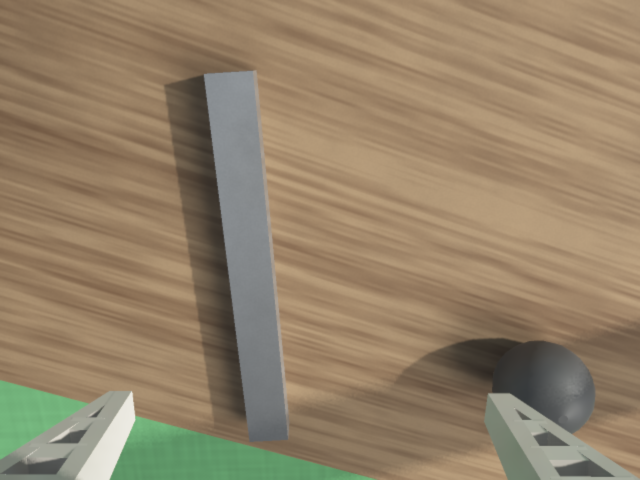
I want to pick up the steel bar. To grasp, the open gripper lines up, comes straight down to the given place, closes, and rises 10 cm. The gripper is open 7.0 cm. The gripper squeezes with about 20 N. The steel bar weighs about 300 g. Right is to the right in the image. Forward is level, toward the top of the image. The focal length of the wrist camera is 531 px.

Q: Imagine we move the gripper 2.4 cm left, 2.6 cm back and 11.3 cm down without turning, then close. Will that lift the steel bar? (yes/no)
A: no

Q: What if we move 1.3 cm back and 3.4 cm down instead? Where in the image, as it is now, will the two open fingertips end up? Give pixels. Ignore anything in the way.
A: [180, 367] and [442, 369]
